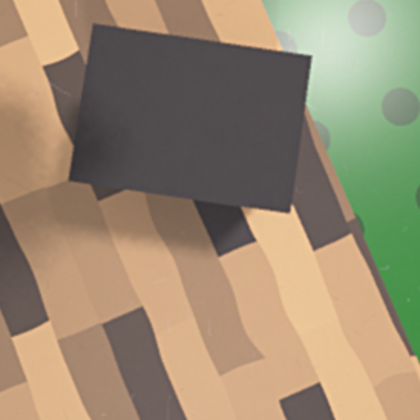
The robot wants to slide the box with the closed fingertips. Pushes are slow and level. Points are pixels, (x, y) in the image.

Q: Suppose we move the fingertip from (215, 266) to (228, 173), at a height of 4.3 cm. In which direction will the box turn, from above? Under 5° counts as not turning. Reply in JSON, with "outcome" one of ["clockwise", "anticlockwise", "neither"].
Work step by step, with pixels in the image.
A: In the image, it goes mostly up.
The center of mass is at (191, 127).
The push's line passes right of the center of mass.
Pushing up, right of the center of mass, turns it counterclockwise.
Answer: {"outcome": "anticlockwise"}
